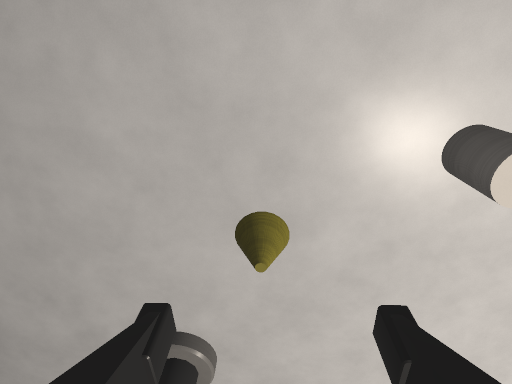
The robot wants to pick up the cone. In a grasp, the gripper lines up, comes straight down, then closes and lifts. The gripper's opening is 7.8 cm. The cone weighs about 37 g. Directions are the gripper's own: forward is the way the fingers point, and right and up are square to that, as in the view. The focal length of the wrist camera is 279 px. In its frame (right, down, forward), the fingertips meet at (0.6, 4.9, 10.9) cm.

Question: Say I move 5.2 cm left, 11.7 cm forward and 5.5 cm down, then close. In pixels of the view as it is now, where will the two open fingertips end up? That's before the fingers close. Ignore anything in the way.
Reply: (166, 250) and (256, 250)

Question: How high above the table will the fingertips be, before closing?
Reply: 3.2 cm

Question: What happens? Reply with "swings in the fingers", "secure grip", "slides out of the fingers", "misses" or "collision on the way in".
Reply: collision on the way in

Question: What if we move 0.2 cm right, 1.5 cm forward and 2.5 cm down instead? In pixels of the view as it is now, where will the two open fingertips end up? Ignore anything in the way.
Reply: (196, 328) and (360, 330)

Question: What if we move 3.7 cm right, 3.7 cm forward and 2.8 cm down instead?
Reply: (268, 298) and (412, 300)

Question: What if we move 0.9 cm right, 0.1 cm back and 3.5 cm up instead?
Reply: (182, 246) and (418, 245)
